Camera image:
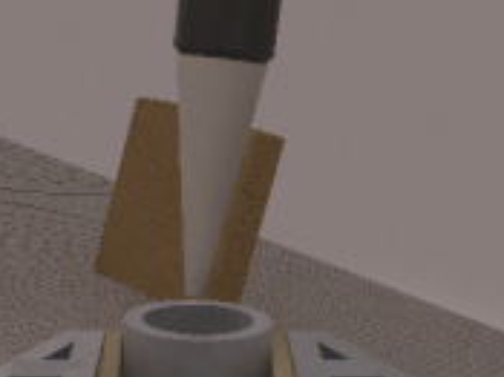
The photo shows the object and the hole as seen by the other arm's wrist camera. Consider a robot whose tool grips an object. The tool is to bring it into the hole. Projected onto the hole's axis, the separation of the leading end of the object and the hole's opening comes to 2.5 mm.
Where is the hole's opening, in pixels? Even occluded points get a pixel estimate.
x=198, y=318
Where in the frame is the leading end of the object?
x=194, y=294
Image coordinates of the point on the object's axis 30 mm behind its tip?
x=224, y=39
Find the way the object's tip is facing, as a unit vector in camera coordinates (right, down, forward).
[-0.12, 0.99, 0.10]
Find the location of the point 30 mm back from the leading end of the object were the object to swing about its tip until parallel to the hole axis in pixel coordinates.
x=201, y=37
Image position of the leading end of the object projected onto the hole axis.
x=198, y=297
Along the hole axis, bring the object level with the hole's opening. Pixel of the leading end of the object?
x=193, y=315
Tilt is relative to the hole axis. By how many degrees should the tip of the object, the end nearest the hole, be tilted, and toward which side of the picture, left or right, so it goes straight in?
5° to the right
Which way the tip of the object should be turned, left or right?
It should be turned to the right.
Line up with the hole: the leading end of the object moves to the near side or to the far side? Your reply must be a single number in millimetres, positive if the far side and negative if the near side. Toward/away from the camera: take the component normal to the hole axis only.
-1
